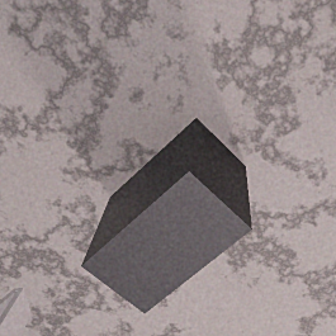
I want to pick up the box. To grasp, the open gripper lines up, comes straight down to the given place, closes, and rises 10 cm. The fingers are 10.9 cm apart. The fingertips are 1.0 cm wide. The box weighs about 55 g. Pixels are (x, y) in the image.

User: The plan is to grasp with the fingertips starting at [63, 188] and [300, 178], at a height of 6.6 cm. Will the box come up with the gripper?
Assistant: No.
